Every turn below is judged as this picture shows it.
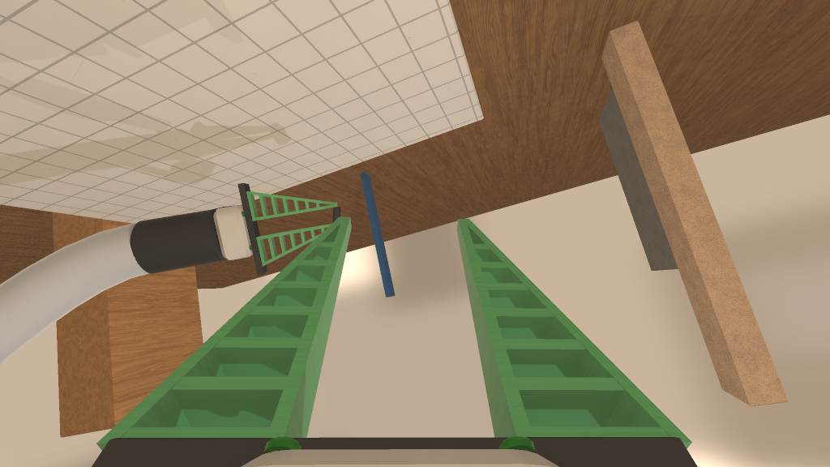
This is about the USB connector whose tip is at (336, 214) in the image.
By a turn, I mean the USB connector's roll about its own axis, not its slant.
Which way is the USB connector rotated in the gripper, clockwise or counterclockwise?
clockwise

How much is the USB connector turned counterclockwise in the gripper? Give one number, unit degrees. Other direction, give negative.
-13
